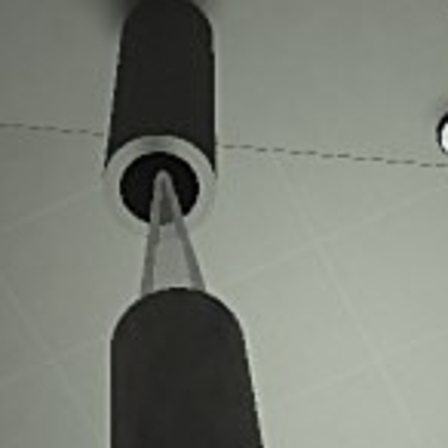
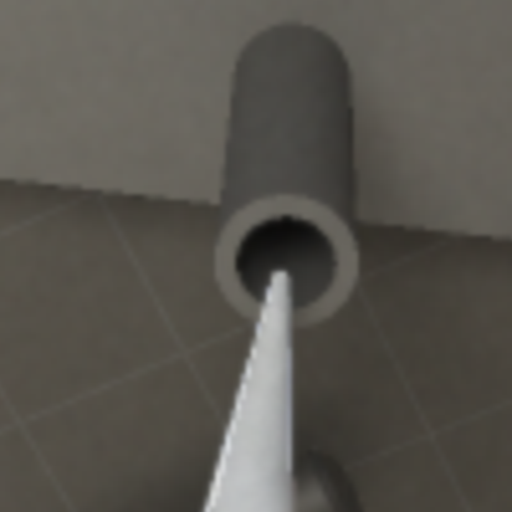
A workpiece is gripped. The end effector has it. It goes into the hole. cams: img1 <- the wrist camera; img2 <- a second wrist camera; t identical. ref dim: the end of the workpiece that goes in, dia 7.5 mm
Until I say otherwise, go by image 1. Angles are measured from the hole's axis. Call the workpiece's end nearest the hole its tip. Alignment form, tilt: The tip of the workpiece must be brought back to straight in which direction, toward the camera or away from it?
The tip must be brought back 5.0° toward the camera.

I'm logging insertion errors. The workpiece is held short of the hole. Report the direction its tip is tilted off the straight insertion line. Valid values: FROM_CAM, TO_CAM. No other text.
FROM_CAM

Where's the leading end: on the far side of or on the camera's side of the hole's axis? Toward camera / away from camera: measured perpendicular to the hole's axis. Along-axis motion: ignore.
Camera's side

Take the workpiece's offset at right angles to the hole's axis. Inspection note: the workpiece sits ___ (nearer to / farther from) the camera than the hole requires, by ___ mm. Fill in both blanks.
Nearer to, 1.3 mm

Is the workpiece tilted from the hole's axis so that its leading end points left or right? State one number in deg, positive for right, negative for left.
-2.5

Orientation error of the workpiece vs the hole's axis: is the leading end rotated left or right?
Left

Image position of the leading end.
[162, 178]

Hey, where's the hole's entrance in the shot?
[159, 188]

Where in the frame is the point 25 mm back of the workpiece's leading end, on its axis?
[170, 261]

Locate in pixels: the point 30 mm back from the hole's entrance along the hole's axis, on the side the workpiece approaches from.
[152, 318]

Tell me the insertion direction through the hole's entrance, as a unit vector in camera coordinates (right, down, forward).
[-0.07, -0.43, 0.90]

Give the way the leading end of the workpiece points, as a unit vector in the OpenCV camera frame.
[-0.12, -0.35, 0.93]

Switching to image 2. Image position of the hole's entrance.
[286, 263]

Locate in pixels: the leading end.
[281, 278]

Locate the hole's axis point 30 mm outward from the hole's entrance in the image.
[281, 423]

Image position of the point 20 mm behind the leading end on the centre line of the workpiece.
[265, 400]

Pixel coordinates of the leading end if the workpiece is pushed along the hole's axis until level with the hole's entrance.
[281, 277]

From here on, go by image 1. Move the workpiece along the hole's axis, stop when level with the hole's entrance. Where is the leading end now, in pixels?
[162, 177]

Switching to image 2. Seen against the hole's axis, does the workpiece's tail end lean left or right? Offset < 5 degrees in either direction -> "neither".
neither

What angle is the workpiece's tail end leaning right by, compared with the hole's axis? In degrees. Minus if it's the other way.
-2.7

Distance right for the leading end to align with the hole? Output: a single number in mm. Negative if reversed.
0.4
